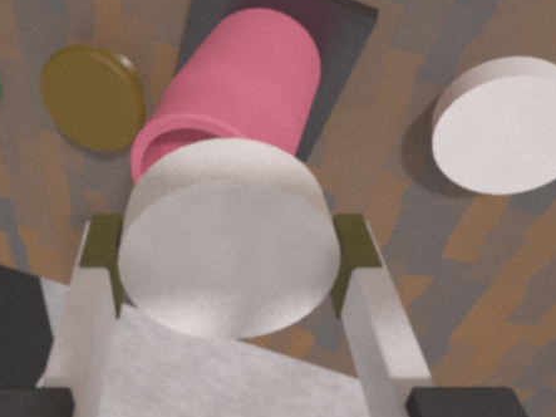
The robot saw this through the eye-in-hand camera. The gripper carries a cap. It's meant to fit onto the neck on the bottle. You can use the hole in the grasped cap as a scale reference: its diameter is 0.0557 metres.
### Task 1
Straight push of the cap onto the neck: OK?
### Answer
Not yet. Swing the cap's rear end 16° left and 9° farther from the camera, pivoting on its leading end. Move the cap 14.1 mm left and 11.6 mm farther from the camera. Then slide it straight on.
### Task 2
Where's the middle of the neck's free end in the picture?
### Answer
[198, 182]
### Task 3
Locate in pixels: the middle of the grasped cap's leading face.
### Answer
[225, 224]
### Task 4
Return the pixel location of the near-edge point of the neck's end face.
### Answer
[222, 127]
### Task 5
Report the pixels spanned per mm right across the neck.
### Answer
2.8
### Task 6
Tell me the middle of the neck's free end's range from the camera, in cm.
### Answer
17.9 cm
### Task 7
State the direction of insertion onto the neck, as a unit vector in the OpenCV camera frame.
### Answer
[0.31, -0.63, 0.71]
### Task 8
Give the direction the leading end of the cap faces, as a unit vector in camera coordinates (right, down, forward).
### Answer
[0.00, -0.63, 0.78]
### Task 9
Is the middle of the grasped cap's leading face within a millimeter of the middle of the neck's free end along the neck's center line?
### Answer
No
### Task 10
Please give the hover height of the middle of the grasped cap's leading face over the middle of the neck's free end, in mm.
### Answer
24.8 mm
